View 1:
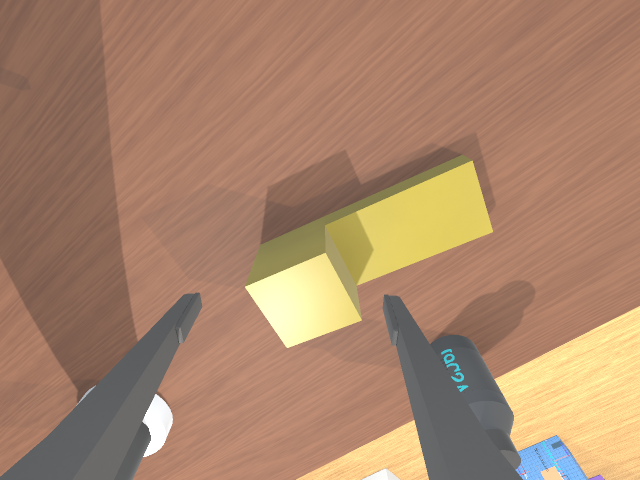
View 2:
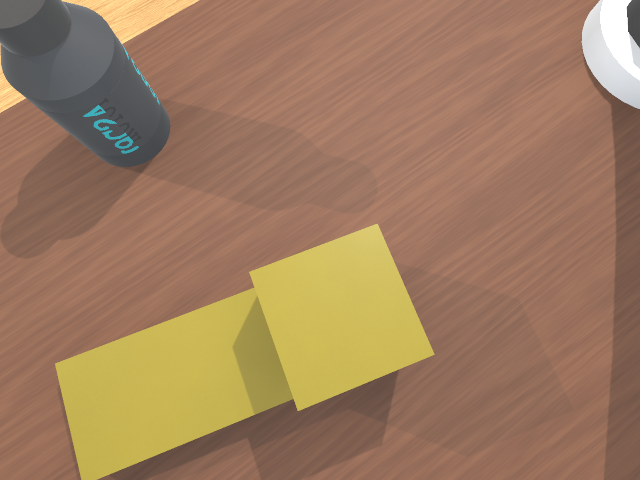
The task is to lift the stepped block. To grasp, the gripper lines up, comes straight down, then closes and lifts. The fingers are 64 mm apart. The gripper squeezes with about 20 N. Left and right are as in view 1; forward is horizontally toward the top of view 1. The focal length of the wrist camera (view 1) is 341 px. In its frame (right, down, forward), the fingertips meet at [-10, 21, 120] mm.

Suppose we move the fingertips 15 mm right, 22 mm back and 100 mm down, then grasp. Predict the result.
A finger catches its edge, and pushes it aside.

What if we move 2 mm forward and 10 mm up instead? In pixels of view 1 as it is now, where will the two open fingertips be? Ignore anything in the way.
[190, 313] and [387, 315]

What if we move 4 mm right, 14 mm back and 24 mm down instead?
[232, 292] and [379, 293]

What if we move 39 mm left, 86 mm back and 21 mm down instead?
[165, 412] and [288, 413]

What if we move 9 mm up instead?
[193, 314] and [387, 316]
